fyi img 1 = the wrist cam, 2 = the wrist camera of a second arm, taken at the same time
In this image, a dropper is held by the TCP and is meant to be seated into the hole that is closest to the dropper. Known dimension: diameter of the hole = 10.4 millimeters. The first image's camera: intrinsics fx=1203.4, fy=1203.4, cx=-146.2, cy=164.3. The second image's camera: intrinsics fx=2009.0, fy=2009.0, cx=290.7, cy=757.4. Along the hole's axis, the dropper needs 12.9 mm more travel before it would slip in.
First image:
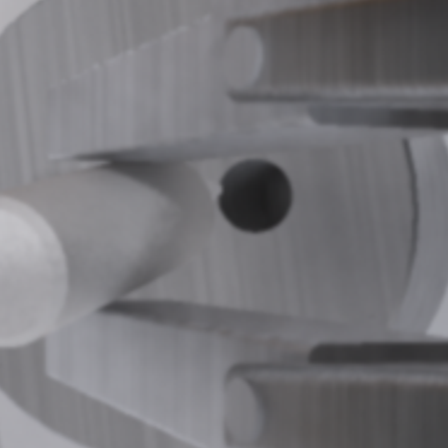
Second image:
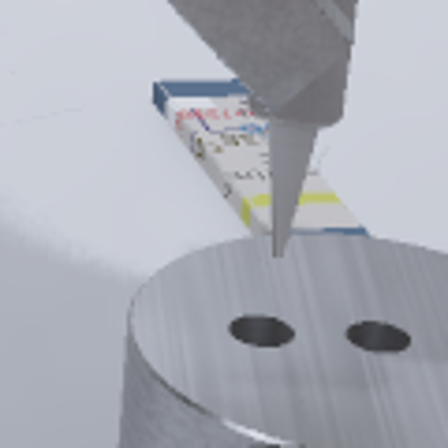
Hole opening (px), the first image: (254,195)
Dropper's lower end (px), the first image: (216,188)
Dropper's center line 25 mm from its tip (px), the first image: (144,215)
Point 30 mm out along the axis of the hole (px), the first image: (178,188)
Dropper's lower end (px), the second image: (277,256)
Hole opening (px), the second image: (261,331)
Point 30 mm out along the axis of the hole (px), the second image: (283,145)
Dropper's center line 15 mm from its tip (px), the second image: (289,156)
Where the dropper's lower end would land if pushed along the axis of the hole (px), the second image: (268,333)
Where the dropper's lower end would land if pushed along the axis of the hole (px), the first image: (246,191)
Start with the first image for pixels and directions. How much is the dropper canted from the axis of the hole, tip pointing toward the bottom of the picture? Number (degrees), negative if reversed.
-9
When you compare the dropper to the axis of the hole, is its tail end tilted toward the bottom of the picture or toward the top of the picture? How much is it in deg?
9 degrees down
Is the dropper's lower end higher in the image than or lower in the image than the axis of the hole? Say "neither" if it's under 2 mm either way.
neither
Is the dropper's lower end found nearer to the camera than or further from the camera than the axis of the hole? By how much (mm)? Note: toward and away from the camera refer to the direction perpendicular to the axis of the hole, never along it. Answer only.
1 mm further
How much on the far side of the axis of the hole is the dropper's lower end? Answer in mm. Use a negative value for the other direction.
1
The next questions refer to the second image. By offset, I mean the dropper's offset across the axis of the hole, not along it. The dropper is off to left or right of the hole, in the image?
Right
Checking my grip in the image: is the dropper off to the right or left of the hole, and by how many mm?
Right, 1 mm
